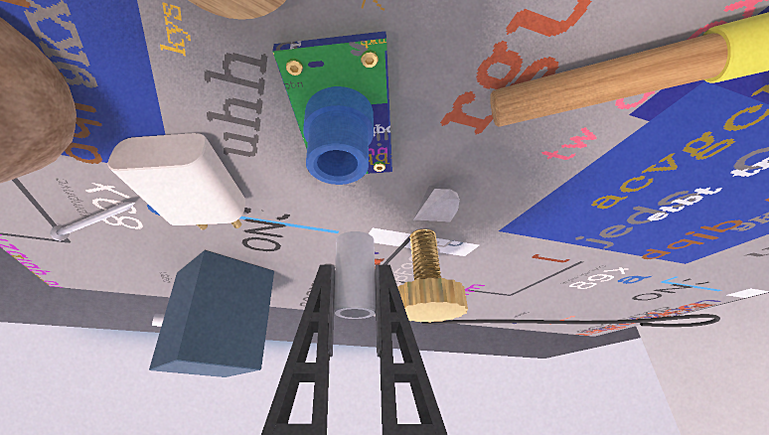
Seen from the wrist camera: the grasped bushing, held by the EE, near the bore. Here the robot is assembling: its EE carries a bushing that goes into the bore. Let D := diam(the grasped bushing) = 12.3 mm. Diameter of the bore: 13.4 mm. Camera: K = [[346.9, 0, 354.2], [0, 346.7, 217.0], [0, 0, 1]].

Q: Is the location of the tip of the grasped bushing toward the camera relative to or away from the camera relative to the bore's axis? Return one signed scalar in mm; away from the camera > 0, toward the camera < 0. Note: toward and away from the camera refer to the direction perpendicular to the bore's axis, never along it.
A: 10.5
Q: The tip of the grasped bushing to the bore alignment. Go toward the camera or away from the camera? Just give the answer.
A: toward
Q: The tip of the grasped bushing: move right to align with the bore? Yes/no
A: no
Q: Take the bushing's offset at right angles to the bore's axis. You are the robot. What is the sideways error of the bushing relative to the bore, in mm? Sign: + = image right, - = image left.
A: +6.3 mm
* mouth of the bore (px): (337, 166)
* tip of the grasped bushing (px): (355, 240)
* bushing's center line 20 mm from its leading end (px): (354, 301)
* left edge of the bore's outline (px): (316, 166)
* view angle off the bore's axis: 50°
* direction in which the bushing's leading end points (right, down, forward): [0.00, -0.85, 0.52]
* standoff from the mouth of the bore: 21.8 mm
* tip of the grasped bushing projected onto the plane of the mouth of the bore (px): (355, 186)
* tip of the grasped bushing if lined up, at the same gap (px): (335, 223)
